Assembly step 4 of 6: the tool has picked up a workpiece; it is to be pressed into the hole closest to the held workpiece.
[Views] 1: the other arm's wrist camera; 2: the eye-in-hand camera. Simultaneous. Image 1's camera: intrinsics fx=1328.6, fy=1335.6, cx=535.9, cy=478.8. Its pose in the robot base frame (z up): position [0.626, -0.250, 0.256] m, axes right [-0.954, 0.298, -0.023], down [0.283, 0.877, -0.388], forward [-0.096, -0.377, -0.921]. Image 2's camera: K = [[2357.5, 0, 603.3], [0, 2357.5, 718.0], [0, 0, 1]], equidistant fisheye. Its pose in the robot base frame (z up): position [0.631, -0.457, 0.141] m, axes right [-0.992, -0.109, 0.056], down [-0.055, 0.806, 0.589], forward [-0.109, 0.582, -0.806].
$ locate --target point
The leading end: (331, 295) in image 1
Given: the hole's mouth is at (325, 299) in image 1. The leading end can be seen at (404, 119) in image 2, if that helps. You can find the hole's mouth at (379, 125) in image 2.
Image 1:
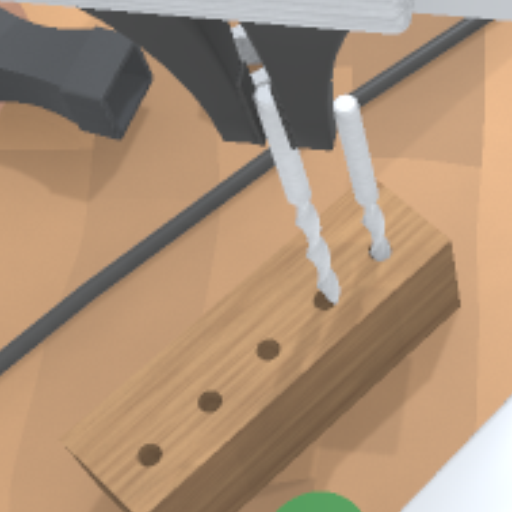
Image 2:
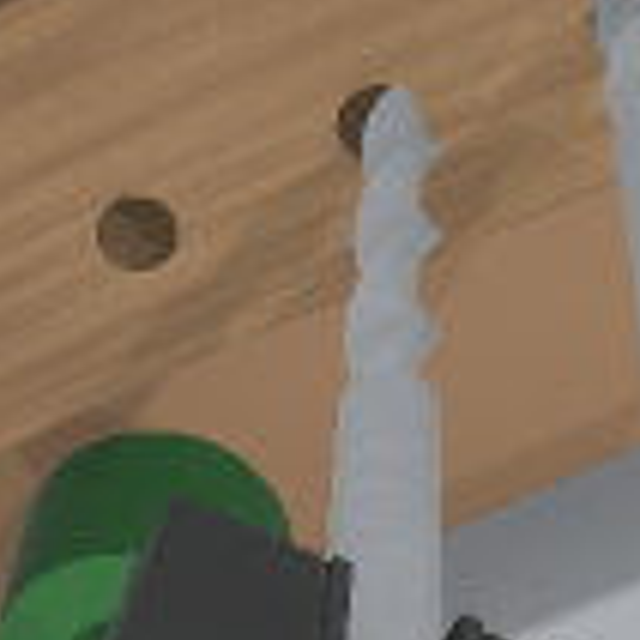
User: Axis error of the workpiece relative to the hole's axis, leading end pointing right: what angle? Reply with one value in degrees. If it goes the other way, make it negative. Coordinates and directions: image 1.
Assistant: 0

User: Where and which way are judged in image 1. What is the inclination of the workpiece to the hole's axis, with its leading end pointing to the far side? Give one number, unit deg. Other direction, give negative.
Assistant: 0
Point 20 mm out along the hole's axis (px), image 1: (308, 248)
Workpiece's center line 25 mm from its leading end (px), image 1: (310, 229)
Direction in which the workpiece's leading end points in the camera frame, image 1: [0.02, 0.39, 0.92]
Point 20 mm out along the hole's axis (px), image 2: (368, 266)
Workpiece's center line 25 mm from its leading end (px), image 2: (395, 302)
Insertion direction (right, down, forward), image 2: [-0.06, -0.59, 0.81]
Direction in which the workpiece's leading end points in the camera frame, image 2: [-0.06, -0.59, 0.81]
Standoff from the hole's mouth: 0.2 mm
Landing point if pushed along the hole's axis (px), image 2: (404, 118)
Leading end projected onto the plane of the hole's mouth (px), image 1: (331, 295)

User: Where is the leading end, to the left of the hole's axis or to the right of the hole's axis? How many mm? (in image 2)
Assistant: 1.5 mm right

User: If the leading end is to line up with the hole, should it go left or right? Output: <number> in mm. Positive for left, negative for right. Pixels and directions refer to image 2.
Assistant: 1.5
